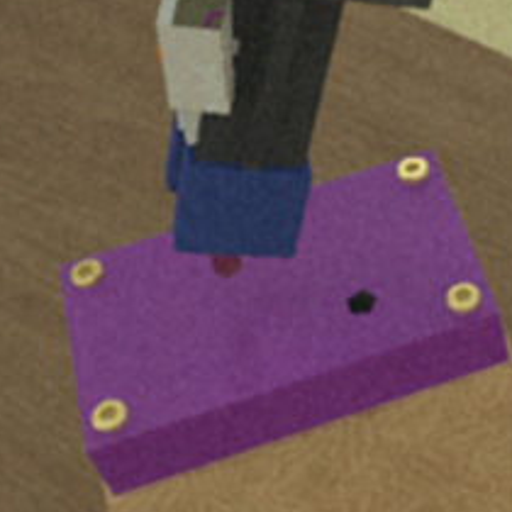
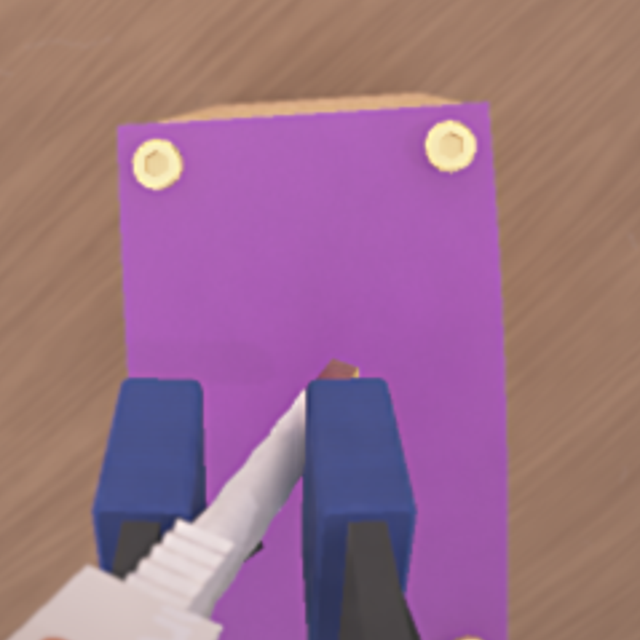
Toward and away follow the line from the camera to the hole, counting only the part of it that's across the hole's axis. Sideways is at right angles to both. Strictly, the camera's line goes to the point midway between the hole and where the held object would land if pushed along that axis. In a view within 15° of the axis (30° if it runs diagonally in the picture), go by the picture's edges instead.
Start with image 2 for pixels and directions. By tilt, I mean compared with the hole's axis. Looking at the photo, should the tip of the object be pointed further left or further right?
It should be pointed further left.
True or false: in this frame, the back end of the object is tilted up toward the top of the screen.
False
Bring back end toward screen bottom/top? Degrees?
Toward screen top, 10°
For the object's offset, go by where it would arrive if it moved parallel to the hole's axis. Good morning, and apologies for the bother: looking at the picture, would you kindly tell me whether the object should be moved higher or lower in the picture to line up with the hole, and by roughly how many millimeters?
Lower, by 23.2 mm
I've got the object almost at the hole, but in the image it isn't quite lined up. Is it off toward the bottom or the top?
top
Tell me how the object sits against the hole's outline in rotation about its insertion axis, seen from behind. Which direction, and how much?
Clockwise, 21 degrees
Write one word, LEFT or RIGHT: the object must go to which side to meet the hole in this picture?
LEFT
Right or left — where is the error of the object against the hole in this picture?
Right
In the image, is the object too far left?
No
